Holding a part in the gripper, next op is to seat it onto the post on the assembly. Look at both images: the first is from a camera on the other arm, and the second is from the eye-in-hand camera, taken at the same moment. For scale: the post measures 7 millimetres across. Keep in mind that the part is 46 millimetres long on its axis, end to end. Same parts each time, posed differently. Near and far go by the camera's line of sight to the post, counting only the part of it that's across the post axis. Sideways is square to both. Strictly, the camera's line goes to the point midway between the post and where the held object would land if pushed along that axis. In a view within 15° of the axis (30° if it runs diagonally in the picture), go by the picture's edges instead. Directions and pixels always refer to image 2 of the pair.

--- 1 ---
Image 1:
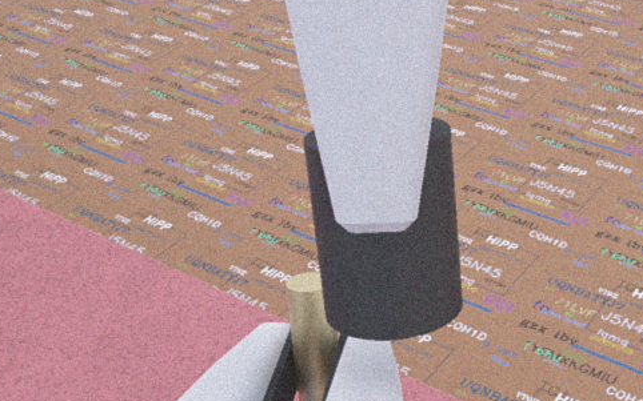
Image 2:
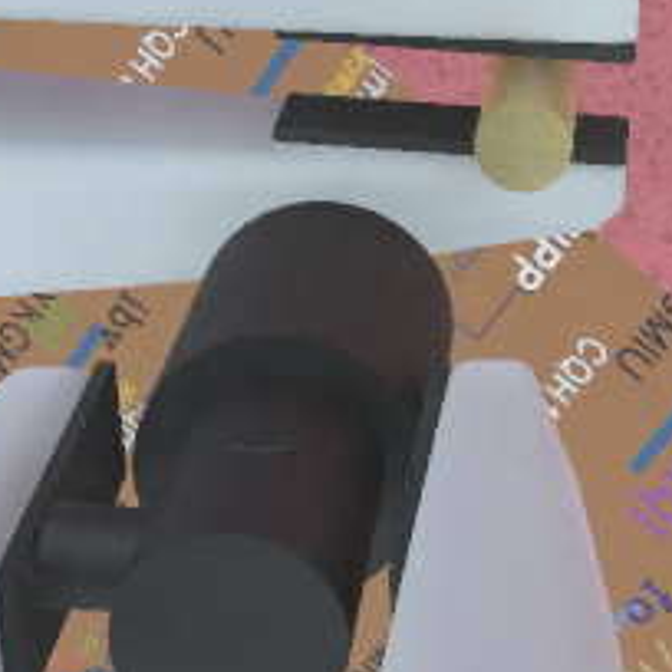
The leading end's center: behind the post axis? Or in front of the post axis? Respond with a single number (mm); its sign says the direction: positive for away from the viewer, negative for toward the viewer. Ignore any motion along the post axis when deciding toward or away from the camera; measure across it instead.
16.1

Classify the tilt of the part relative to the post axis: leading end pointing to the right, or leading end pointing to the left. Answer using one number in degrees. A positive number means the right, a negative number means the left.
-1

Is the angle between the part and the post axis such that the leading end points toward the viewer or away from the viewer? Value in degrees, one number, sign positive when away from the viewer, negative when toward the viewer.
2
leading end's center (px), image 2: [325, 319]
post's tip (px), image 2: [523, 147]
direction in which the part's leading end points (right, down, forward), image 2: [-0.01, -0.32, 0.95]

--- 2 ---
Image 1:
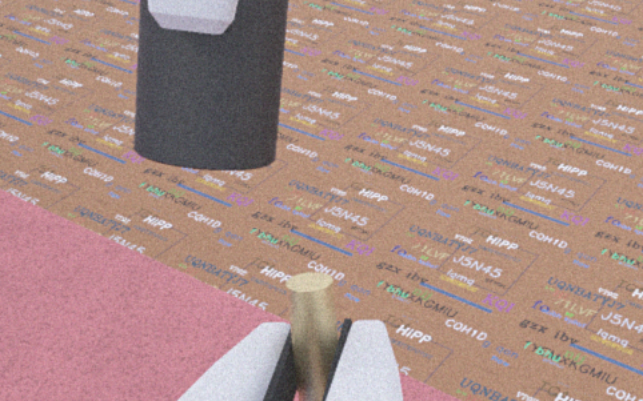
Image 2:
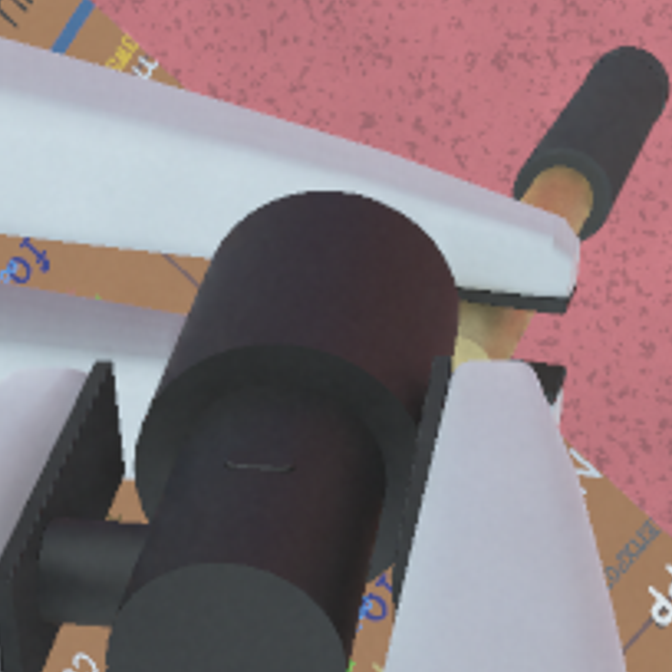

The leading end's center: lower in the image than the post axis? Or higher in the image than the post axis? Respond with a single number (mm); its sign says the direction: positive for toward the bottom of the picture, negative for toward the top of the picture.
-11.8

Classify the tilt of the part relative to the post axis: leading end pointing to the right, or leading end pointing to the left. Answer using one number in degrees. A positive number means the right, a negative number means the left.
-5

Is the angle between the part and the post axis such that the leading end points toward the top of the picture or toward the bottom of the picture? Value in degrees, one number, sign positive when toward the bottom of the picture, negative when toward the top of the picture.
-10
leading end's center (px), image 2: [331, 307]
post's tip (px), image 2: [452, 376]
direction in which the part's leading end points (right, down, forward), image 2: [0.00, -0.37, 0.93]

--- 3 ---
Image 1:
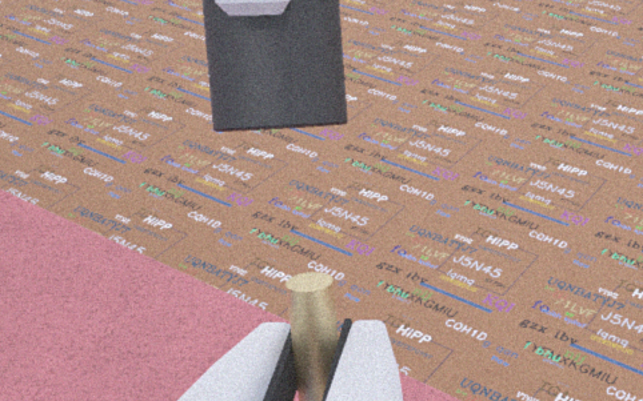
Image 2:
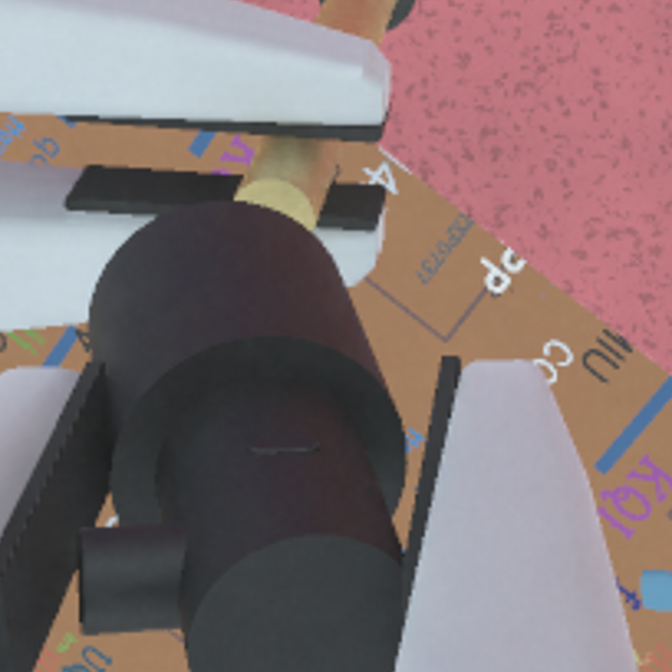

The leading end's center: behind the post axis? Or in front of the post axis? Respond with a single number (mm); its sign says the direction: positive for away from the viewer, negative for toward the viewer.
-1.5

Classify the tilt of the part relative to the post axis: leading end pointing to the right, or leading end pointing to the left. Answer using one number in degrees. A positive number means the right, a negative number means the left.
-14

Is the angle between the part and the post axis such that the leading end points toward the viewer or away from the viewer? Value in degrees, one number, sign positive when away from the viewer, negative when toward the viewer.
7
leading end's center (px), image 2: [219, 319]
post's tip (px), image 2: [271, 218]
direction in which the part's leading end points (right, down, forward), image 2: [-0.27, -0.32, 0.91]

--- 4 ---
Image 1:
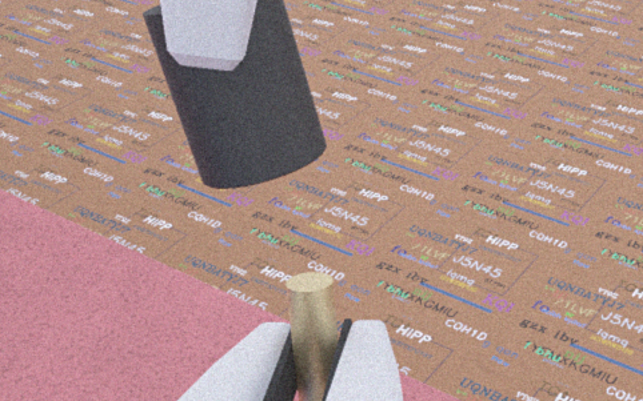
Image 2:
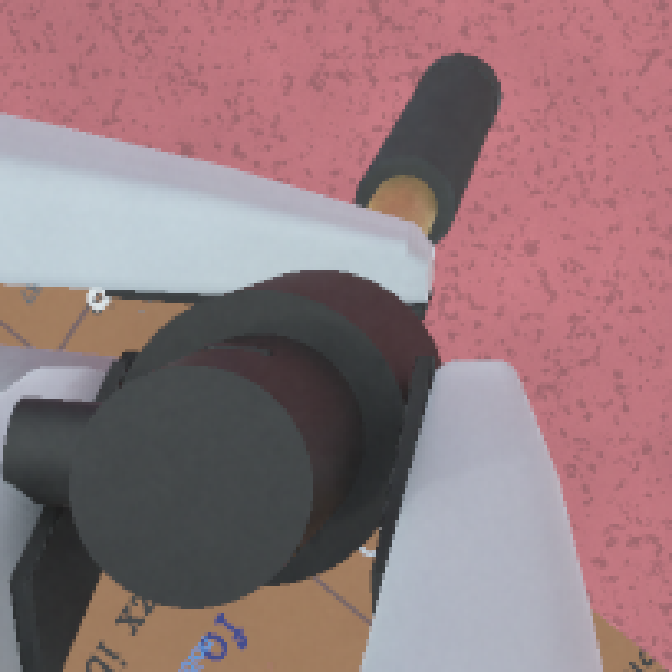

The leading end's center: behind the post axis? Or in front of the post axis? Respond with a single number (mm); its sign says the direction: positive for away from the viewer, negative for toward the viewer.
-5.9

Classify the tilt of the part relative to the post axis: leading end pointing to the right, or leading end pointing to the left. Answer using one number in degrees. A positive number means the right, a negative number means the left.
5

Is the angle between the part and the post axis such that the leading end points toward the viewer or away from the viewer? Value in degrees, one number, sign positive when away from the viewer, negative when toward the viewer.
10
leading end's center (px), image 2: [319, 396]
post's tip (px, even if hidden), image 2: [313, 390]
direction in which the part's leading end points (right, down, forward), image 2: [0.01, -0.01, 1.00]

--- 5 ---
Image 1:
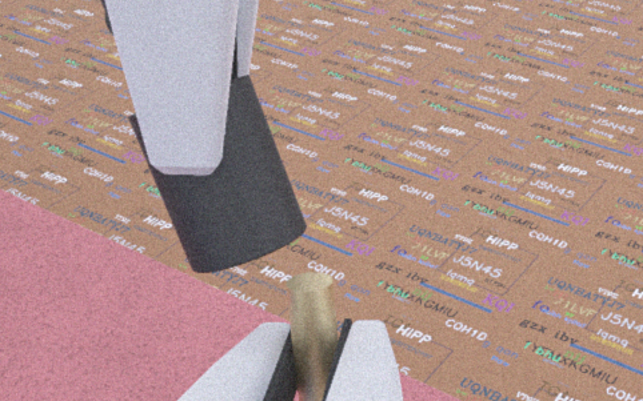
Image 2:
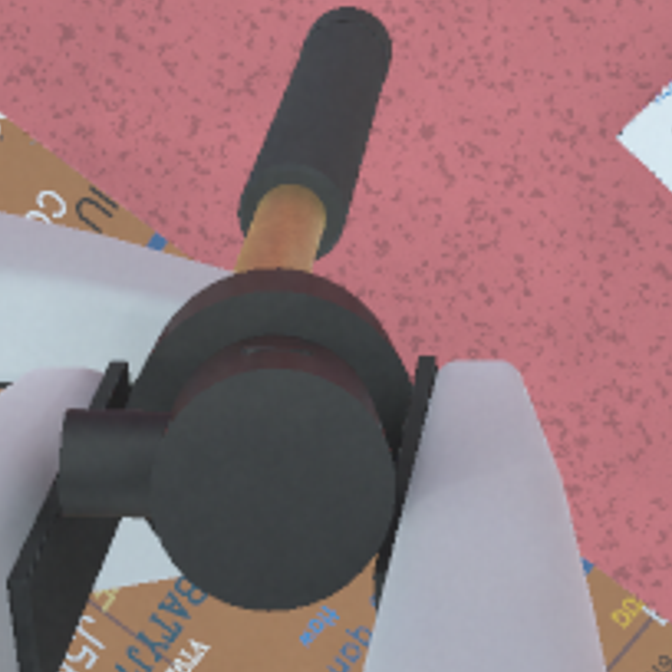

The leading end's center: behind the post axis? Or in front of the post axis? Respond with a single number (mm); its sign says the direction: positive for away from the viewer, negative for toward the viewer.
-11.0

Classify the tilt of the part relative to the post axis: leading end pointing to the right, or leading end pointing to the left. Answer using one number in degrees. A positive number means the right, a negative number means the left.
-1

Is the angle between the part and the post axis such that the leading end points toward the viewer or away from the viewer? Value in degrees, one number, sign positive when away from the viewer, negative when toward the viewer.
17
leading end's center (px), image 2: [273, 394]
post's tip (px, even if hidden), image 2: [195, 494]
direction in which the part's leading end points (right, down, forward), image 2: [-0.15, -0.01, 0.99]
